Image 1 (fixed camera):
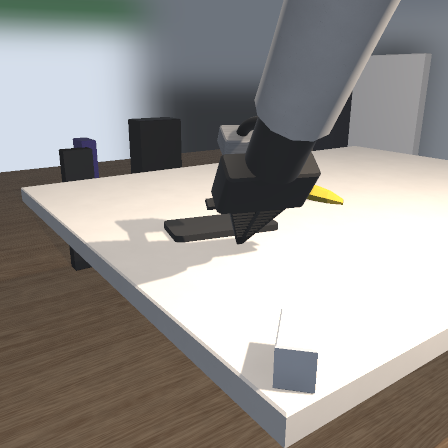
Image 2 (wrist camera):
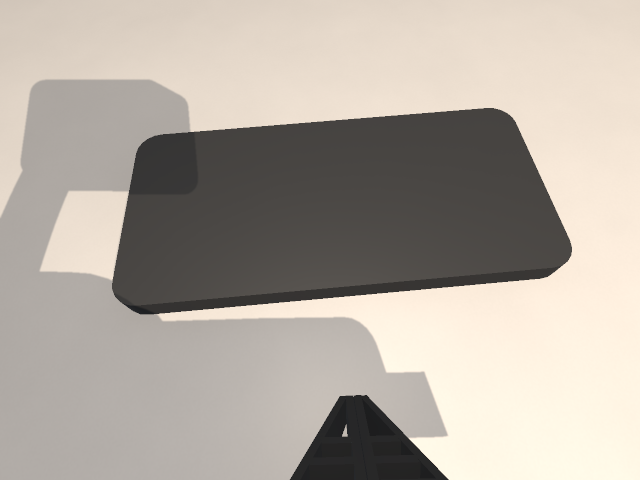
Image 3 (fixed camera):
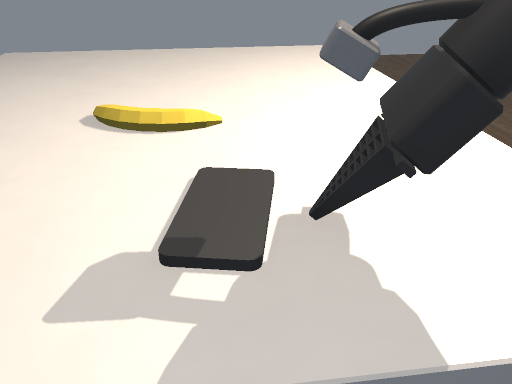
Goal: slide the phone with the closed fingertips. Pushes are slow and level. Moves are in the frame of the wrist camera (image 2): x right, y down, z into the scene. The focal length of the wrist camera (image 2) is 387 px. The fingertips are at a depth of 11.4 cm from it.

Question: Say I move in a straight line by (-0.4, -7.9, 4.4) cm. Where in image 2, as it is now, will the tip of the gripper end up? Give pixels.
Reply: (333, 167)

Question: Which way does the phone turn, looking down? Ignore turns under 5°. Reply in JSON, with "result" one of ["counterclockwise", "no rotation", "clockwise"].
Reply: {"result": "no rotation"}
